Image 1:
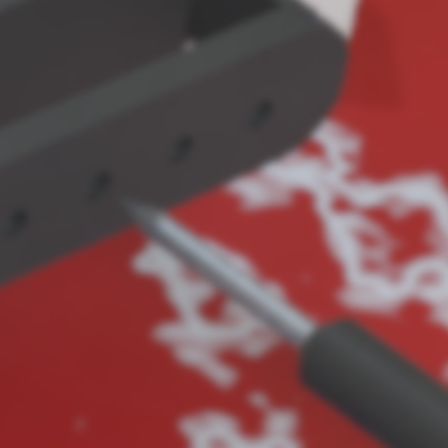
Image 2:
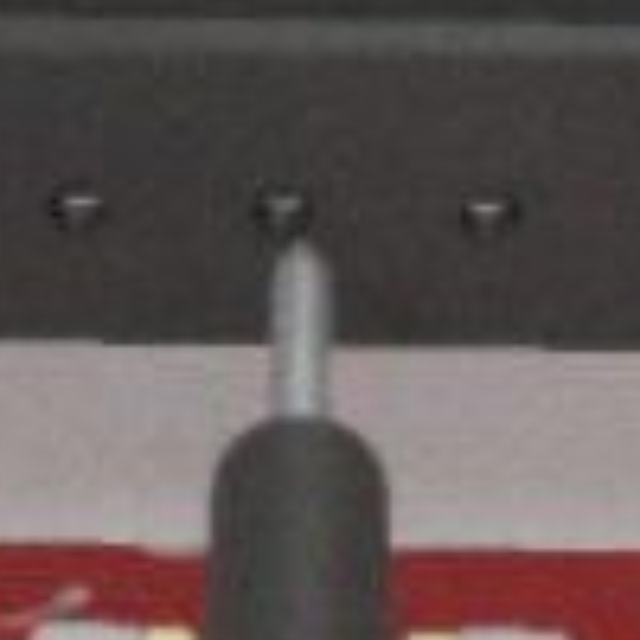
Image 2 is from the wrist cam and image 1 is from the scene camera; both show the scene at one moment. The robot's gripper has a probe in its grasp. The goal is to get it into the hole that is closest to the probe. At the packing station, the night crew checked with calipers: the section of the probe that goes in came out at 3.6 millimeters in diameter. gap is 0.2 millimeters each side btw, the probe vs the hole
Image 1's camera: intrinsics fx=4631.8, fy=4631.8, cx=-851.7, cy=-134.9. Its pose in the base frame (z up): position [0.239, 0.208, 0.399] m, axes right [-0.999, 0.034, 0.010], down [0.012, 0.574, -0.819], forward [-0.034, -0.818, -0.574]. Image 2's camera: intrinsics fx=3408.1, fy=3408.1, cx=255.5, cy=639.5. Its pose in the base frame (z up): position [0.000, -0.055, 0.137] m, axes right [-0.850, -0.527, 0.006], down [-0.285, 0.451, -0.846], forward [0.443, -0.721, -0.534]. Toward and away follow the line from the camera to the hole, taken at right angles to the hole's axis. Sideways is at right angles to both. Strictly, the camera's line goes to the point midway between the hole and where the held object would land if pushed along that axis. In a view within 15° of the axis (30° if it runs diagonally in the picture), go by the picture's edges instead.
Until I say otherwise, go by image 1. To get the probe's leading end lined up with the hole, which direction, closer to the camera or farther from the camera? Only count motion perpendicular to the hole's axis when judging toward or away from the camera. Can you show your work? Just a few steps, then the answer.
Image 1: tip at [121, 200], hole at [98, 186]
Image 2: tip at [301, 241], hole at [283, 212]
Let g be the gap along the axis, d the offset away from image 1's camera, and s the offset downward in image 1
s ≈ -0.4 mm
In image 1 it looks 3.2 mm out along the axis: 0.85 g + 0.53 d = 3.2
In image 2 it looks 1.2 mm across the axis (right is positive): 0.7 d - 0.71 s = 1.2
Solving: g = 2.9 mm, d = 1.3 mm
Final answer: closer
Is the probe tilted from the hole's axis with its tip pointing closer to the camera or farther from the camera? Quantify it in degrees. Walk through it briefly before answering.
Tip at [121, 200]
50 mm back along its center line: [423, 422]
If it were straight, that would be at [419, 434]
The difference has a component of 4.8 px closer to the camera
At about 4.17 px/mm, that's 4.8 / 4.17 = 1.2 mm
Its tail end leans asin(1.2 / 50) = 1° that way, so its tip points farther from the camera
Final answer: 1° farther
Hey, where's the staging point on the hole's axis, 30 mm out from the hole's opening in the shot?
[271, 322]
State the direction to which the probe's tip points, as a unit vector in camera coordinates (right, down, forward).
[-0.54, -0.46, 0.70]
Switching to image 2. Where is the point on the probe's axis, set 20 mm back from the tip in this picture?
[300, 376]
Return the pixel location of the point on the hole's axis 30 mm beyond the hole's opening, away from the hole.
[277, 434]
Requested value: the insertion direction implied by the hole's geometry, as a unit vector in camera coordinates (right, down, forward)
[0.02, -0.53, 0.85]
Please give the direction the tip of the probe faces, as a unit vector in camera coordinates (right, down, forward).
[0.02, -0.50, 0.86]
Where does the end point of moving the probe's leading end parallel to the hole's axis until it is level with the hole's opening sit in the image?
[302, 221]
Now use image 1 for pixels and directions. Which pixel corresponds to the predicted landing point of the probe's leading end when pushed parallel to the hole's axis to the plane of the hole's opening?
[105, 187]
